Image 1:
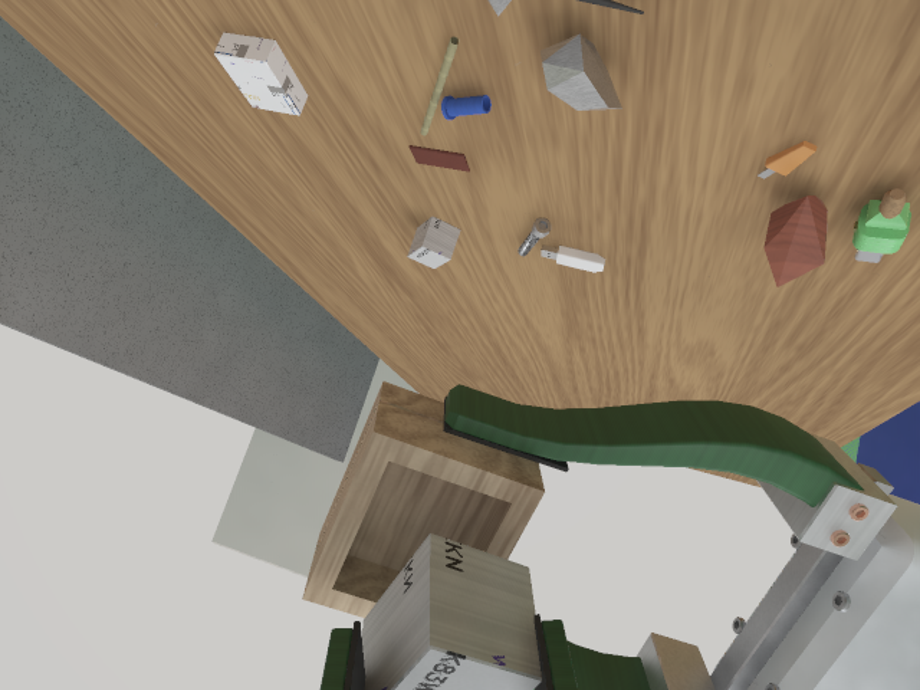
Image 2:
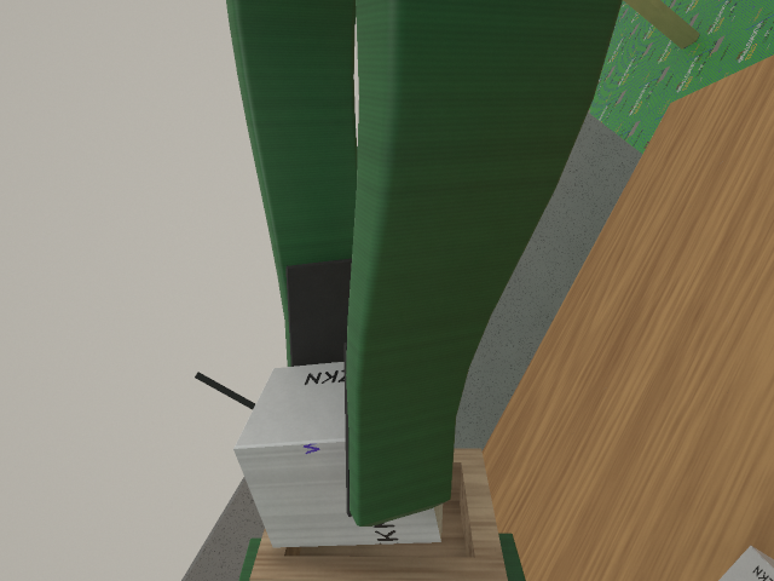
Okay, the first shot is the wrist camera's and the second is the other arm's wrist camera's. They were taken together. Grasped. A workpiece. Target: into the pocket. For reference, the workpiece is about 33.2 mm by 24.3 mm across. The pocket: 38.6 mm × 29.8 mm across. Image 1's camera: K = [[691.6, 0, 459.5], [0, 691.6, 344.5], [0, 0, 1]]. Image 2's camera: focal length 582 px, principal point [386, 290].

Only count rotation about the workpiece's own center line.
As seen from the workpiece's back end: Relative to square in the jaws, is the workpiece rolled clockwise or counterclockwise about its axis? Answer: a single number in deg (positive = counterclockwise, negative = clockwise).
-30
